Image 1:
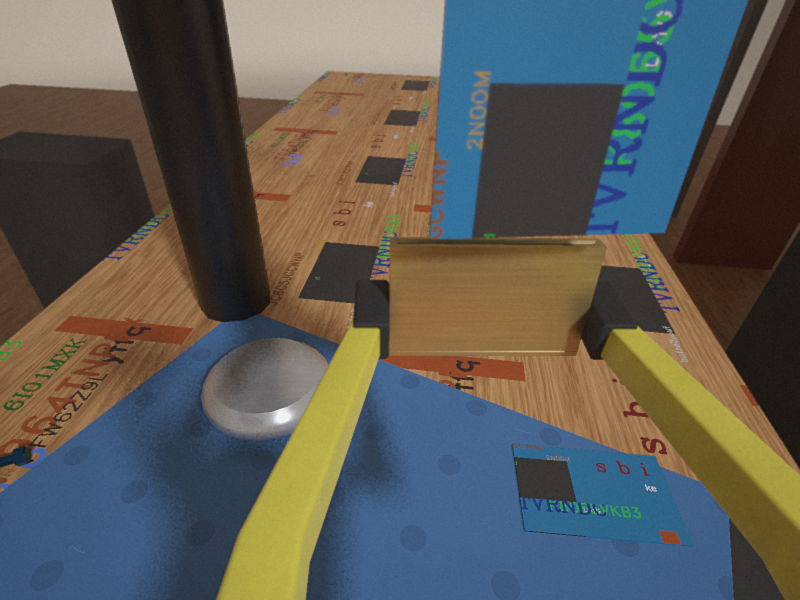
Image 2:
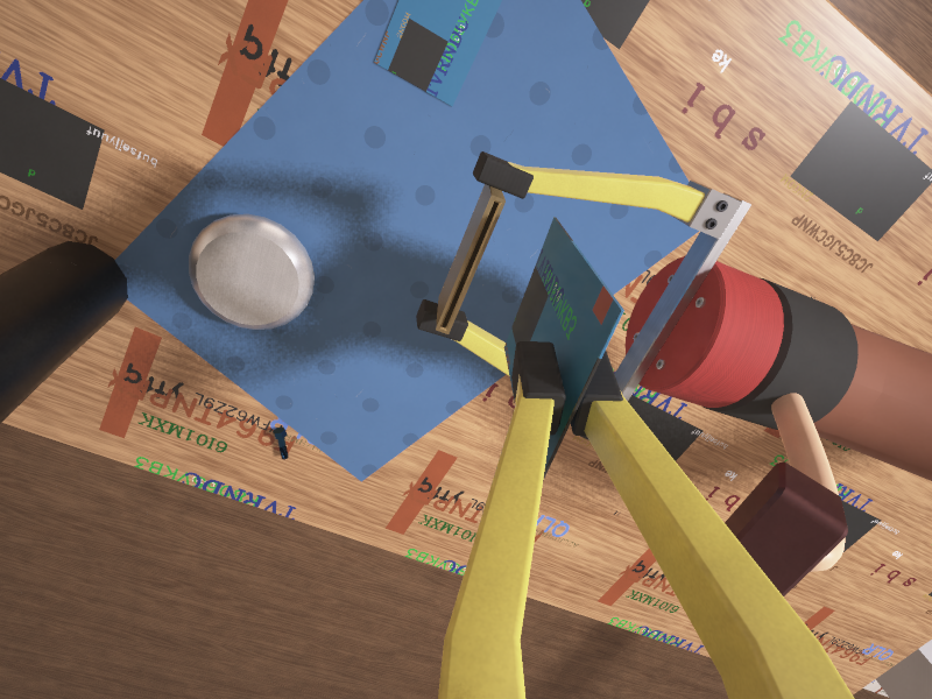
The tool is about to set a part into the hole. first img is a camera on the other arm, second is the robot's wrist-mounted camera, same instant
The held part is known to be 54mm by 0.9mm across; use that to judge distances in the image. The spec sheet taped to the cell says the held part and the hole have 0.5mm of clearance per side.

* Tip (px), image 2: (528, 286)
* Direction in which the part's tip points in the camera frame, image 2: [-0.01, -0.45, 0.89]
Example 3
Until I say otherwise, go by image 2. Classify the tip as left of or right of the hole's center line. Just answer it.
Right
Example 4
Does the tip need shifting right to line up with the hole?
No
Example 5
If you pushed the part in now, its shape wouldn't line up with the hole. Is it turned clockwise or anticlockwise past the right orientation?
It's turned anticlockwise past it.
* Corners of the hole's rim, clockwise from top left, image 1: (399, 239), (593, 241), (595, 244), (399, 242)
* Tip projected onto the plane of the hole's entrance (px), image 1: (539, 281)
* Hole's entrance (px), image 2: (468, 268)
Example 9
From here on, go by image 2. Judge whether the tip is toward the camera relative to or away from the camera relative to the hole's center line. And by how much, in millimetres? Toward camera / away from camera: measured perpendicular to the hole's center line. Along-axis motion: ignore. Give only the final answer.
7.6 mm away
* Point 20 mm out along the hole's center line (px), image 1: (507, 169)
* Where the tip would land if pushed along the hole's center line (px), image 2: (525, 276)
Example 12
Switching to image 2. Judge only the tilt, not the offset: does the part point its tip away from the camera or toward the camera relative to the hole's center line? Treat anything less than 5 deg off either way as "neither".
neither
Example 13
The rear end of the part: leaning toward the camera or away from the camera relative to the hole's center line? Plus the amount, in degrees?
0 deg
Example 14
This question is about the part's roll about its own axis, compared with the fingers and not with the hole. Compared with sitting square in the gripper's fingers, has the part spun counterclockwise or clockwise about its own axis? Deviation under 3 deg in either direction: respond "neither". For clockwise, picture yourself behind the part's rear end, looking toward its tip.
Clockwise
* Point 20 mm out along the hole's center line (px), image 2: (469, 286)
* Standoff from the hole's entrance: 11.6 mm
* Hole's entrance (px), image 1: (497, 242)
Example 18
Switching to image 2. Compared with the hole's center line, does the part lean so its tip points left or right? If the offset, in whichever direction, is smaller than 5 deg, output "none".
none
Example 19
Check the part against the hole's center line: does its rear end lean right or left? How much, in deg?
1 deg right
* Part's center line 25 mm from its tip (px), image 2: (538, 311)
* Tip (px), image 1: (549, 235)
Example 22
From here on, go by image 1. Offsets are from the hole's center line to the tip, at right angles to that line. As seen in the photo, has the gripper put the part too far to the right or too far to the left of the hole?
It has put it too far to the right.
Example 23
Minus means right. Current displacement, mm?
-12.0 mm
